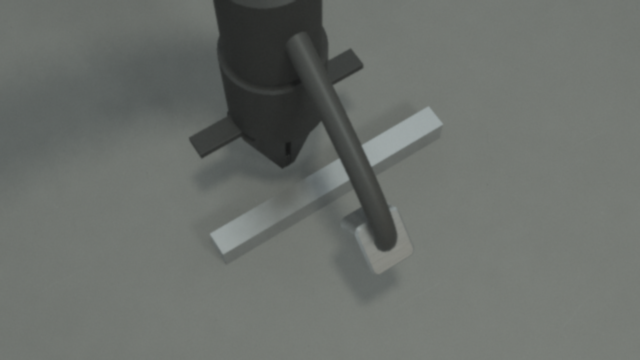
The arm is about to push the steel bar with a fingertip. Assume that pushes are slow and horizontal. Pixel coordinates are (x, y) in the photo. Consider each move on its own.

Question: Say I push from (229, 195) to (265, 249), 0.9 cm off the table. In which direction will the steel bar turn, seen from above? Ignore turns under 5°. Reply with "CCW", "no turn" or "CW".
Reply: CCW

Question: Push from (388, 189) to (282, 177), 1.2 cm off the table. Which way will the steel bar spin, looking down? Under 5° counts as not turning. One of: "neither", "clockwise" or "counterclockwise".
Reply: neither

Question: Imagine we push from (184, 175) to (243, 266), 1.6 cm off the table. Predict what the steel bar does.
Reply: It slides, and turns counterclockwise by about 20° (seen from above).

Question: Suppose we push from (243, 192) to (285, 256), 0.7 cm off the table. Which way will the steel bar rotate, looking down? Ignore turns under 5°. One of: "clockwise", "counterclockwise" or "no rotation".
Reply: counterclockwise

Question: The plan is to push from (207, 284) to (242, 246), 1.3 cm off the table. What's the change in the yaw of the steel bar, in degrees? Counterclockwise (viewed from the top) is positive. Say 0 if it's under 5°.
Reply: 0

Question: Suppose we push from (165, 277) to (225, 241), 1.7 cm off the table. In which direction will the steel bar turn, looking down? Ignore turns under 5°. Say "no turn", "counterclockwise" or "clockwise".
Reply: no turn

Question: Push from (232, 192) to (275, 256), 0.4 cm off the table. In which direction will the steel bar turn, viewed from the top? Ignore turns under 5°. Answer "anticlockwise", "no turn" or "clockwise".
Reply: anticlockwise

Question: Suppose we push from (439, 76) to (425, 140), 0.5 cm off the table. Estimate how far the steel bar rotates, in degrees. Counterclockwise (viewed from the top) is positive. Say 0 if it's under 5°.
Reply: -10

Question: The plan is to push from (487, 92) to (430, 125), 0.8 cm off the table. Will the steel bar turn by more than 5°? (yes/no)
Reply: no

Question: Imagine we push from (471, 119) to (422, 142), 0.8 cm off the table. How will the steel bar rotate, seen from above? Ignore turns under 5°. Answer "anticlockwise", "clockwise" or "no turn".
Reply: no turn
